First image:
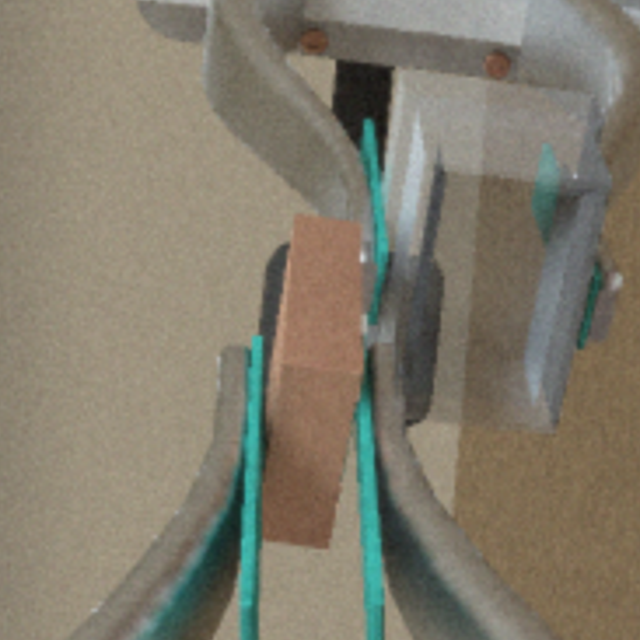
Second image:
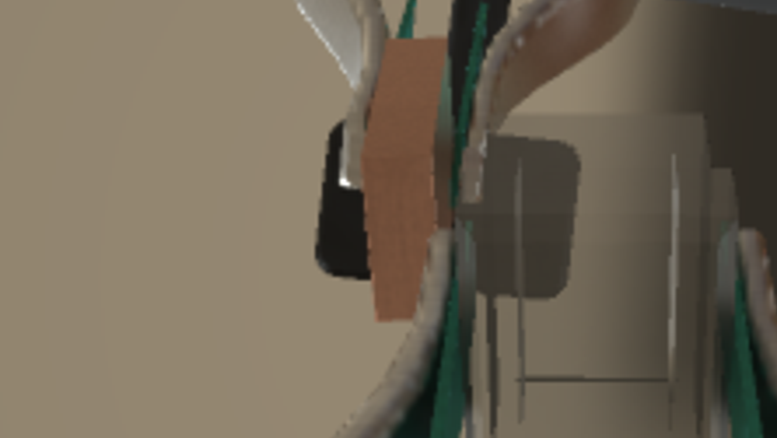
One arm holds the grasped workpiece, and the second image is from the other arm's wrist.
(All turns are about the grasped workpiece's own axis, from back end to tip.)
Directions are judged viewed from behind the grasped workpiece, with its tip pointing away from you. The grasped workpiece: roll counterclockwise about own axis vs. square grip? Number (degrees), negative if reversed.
-9
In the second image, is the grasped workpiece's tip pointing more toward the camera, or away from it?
toward
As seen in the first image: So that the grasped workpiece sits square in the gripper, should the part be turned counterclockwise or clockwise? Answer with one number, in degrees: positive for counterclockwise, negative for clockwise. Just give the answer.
9
